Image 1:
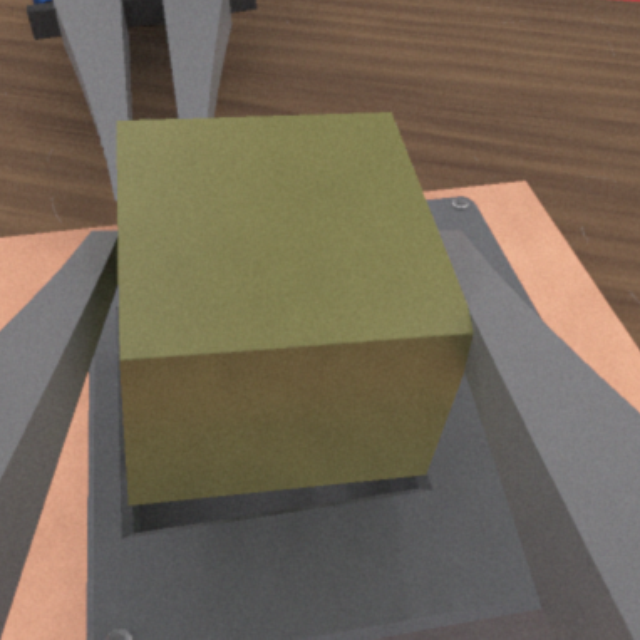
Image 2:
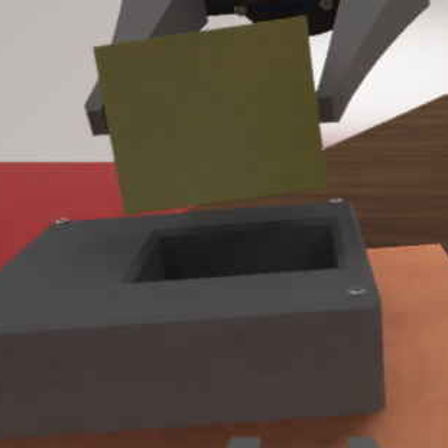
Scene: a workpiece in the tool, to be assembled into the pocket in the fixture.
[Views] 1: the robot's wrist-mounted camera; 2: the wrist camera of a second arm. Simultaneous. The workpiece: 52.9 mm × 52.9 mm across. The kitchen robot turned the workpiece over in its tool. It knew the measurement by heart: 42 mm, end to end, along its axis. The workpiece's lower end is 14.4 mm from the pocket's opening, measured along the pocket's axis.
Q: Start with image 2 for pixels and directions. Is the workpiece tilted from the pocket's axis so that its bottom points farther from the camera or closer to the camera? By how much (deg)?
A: 7 deg closer
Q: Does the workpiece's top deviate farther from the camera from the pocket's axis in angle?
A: Yes
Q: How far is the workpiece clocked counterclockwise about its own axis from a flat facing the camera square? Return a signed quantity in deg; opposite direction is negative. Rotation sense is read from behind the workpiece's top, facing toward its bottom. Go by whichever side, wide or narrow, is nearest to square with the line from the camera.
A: -6
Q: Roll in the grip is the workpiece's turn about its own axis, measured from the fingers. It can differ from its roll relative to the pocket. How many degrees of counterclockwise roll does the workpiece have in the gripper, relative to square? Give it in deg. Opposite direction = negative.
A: 9
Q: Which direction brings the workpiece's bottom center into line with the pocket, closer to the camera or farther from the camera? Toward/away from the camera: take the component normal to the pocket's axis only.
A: Closer
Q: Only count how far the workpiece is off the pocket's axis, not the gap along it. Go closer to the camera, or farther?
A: Closer.
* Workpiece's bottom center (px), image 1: (261, 363)
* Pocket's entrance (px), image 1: (257, 388)
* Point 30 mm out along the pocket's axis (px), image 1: (255, 285)
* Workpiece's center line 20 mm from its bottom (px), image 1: (268, 298)
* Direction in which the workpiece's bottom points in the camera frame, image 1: [-0.08, 0.76, 0.64]
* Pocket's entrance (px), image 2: (239, 246)
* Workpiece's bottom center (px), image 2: (235, 192)
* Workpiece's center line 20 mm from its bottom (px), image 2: (224, 120)
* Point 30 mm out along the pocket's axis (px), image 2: (228, 139)
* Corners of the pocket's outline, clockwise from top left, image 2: (159, 230), (330, 218), (339, 266), (127, 281)
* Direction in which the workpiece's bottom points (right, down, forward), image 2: [0.13, 0.96, 0.26]
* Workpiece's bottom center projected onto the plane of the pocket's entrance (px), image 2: (240, 241)
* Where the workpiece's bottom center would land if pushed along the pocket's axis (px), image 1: (261, 410)
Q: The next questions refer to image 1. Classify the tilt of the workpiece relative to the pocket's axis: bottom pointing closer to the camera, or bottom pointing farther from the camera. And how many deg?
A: 6 deg farther
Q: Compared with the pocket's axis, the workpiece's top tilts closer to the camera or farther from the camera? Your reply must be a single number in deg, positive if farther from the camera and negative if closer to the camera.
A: -6
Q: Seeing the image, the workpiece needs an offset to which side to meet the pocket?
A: The left
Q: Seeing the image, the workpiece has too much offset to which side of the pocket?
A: The right
